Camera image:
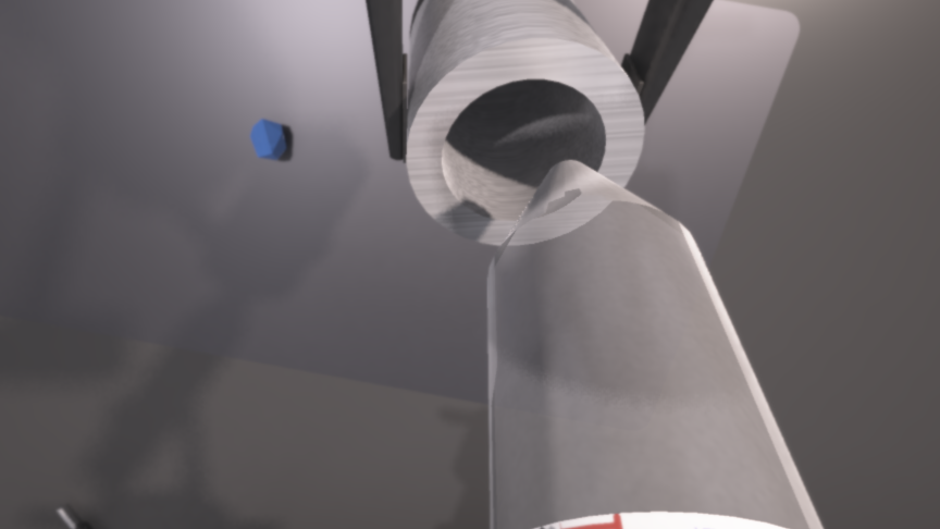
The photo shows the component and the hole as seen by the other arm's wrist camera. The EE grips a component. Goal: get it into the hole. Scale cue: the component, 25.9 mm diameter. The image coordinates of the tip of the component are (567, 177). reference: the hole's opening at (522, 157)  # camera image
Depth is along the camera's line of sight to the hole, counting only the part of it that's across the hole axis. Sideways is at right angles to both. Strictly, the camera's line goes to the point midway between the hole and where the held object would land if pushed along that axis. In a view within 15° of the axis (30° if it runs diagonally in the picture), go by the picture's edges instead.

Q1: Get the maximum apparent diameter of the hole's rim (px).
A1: 168 px
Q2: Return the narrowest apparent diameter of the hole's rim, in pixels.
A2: 137 px
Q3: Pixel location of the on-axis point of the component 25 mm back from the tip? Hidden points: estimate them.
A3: (590, 290)
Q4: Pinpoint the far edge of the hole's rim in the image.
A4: (543, 216)
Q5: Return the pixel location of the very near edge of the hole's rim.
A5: (497, 86)
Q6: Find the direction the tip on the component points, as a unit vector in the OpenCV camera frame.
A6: [0.10, -0.69, 0.72]
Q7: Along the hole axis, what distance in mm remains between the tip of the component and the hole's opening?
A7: 11.8 mm
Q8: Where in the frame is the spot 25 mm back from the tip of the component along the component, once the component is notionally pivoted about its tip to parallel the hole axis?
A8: (610, 288)
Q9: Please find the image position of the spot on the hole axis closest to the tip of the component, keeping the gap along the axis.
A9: (533, 195)
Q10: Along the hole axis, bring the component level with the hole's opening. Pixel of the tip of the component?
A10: (553, 140)
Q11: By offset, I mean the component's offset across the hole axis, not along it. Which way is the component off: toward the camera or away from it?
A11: Toward the camera, 1.1 mm.
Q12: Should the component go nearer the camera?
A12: No
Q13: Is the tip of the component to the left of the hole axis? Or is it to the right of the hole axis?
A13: right
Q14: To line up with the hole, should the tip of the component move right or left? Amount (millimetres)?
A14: left, 5.9 mm
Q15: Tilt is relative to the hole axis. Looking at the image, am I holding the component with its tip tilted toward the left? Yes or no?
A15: No
